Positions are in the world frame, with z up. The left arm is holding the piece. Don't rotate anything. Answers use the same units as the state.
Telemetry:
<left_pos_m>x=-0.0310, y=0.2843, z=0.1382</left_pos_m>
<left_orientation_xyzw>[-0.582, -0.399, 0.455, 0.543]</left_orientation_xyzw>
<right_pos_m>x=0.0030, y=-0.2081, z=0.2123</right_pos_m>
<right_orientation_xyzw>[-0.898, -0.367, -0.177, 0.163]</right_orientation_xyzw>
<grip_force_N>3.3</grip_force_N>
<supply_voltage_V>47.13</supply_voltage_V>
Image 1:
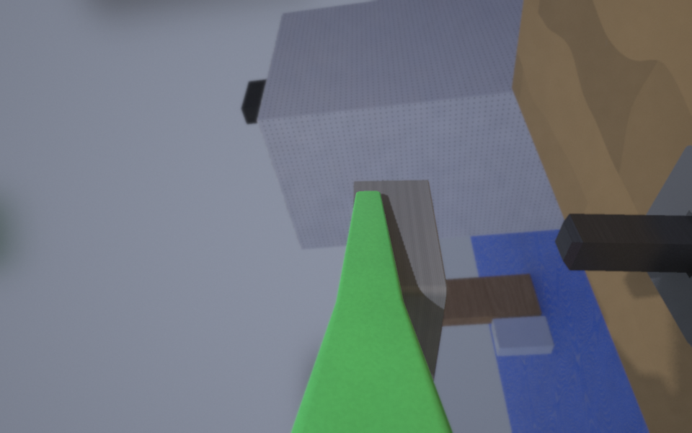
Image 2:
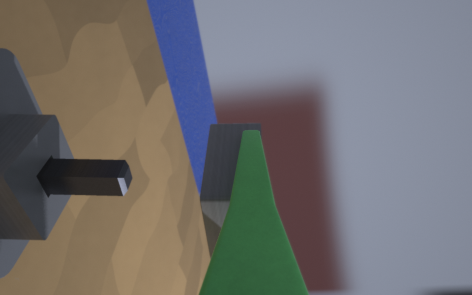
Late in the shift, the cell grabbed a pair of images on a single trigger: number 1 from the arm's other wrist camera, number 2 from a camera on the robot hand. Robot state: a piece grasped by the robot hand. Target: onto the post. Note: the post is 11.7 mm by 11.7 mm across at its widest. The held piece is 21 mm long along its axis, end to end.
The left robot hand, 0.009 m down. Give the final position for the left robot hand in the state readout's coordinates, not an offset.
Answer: x=-0.0310, y=0.2843, z=0.1292
